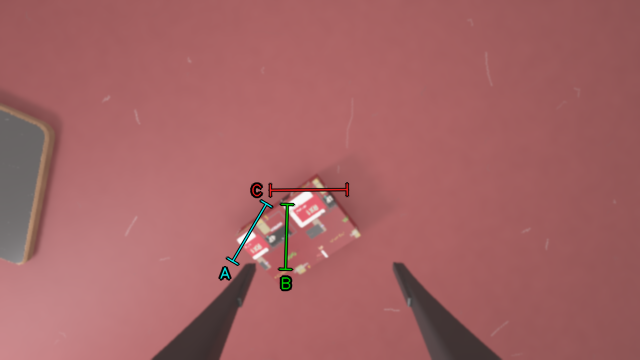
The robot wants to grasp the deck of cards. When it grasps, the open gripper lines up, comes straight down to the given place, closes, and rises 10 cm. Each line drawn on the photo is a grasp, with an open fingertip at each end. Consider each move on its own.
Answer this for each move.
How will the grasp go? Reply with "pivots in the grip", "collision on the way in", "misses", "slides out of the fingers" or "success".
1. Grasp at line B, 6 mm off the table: collision on the way in
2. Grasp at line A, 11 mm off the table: slides out of the fingers
